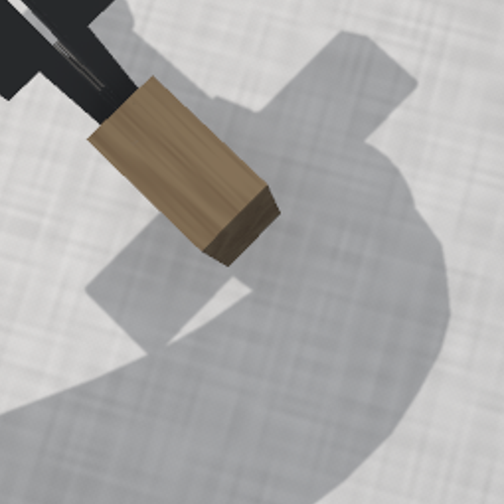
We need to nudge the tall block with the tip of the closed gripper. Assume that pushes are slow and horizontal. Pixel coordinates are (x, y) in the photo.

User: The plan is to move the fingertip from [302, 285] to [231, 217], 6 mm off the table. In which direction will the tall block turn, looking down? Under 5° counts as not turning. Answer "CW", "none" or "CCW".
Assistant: none
